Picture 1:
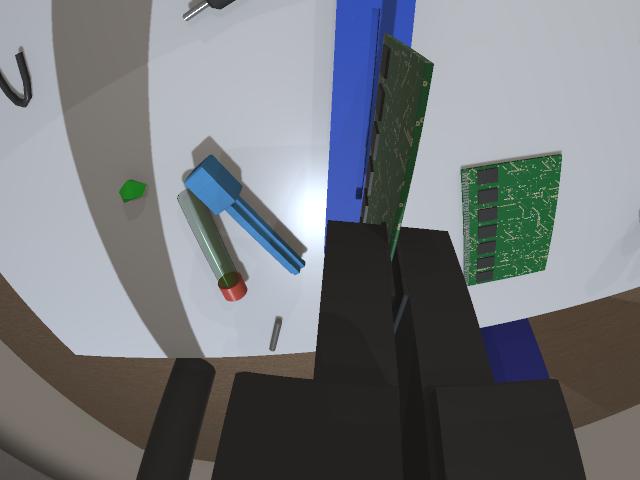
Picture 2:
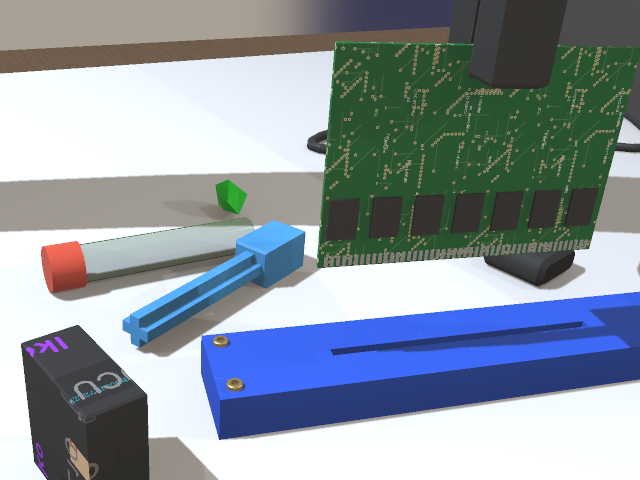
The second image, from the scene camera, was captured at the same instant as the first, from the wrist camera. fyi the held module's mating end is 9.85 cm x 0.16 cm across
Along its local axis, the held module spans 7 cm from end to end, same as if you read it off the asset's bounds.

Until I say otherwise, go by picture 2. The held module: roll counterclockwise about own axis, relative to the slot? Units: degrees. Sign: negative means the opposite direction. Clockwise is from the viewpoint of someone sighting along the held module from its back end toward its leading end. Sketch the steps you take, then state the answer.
Across its leading end, its midline runs from (324, 266) to (581, 248)
Matched to the slot, that would run from (325, 268) to (579, 247)
So it's rolled about 1° clockwise
So: -1

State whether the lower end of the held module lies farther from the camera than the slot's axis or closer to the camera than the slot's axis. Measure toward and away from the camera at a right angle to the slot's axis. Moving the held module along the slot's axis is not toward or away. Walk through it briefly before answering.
Picture 2: leading end at (459, 257), slot at (465, 337)
Picture 1: leading end at (370, 154), slot at (367, 111)
Let g be the gap along the axis, d the offset away from picture 2's camera, and s the offset to the right in picture 2
s ≈ -7.1 mm
In picture 2 it looks 25.2 mm out along the axis: 0.85 g + 0.53 d + 0.01 s = 25.2
In picture 1 it looks 17.7 mm out along the axis: 0.29 g - 0.72 d - 0.64 s = 17.7
Solving: g = 32.9 mm, d = -5.0 mm
So: closer

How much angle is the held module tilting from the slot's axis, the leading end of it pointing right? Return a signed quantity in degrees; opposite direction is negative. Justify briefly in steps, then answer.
Leading end at (459, 257)
50 mm back along its center line: (486, 110)
If it were straight, that would be at (487, 110)
The difference has a component of 1.3 px left
At about 3.38 px/mm, that's 1.3 / 3.38 = 0.4 mm
Its back end leans asin(0.4 / 50) = 0° that way
So: 0

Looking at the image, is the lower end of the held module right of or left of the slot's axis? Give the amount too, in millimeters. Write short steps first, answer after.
Leading end at (459, 257), slot at (465, 337)
Gap along the axis ≈ 32.9 mm
Pushed straight in, it lands at (444, 340)
Its miss has a component of 20.6 px left
Scale that way ≈ 2.9 px/mm
Offset = 20.6 / 2.9 = 7.1 mm
So: 7.1 mm left
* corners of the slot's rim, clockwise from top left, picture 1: (372, 9), (380, 10), (361, 198), (355, 197)
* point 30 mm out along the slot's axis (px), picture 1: (371, 132)
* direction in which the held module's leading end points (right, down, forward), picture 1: [0.07, -0.62, 0.78]
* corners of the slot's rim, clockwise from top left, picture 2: (332, 349), (581, 321), (586, 326), (335, 355)
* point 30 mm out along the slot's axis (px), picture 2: (481, 262)
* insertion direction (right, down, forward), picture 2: [-0.08, 0.89, 0.44]
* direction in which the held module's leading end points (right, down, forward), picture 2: [-0.08, 0.89, 0.44]
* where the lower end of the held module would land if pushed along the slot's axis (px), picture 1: (366, 128)
